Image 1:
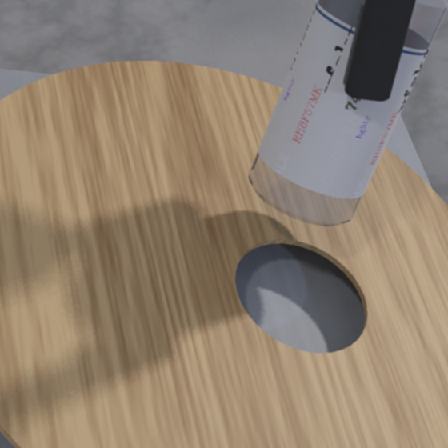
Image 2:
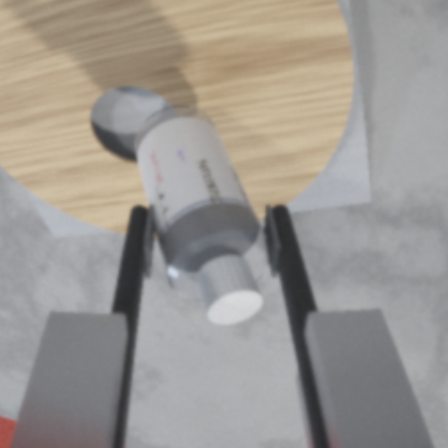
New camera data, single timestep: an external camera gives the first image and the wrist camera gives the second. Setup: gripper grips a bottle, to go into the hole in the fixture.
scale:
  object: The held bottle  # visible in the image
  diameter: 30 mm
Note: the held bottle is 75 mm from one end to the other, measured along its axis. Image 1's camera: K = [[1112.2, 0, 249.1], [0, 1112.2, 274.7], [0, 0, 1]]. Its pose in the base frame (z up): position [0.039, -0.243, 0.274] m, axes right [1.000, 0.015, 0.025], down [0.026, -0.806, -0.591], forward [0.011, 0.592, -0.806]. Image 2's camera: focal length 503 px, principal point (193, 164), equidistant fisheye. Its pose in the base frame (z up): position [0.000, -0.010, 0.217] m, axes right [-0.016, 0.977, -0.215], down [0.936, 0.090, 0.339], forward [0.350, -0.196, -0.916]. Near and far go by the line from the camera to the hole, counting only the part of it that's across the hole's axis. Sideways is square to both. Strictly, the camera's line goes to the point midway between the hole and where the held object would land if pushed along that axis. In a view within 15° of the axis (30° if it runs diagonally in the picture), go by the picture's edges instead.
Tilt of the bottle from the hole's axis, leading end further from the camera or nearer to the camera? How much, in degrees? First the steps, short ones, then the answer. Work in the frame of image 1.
If it were straight, the bottle would be seen about 49° from end-on
It's seen about 70° from end-on
Its tail end leans 70 - 49 = 21° further from the camera, so its leading end points nearer to the camera
=> nearer, 21 degrees

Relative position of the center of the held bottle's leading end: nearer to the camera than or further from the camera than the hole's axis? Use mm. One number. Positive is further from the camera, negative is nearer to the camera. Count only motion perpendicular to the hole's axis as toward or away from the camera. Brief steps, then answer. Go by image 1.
Image 1: leading end at (298, 201), hole at (302, 294)
Image 2: leading end at (174, 137), hole at (134, 127)
Let g be the gap along the axis, d the offset away from image 1's camera, and s the offset to the right in image 1
s ≈ -13.5 mm
In image 1 it looks 20.4 mm out along the axis: 0.71 g + 0.7 d + 0.02 s = 20.4
In image 2 it looks 14.9 mm across the axis (right is positive): 1.0 d = 14.9
Solving: g = 14.4 mm, d = 14.9 mm
=> 14.9

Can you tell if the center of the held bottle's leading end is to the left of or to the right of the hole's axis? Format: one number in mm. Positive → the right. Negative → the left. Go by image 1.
-13.5
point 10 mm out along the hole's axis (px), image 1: (316, 270)
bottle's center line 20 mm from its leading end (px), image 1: (327, 133)
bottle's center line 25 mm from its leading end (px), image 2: (190, 182)
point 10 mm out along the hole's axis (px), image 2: (128, 141)
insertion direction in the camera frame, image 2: [0.13, -0.63, 0.77]
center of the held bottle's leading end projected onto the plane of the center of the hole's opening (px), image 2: (180, 115)
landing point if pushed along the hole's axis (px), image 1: (278, 235)
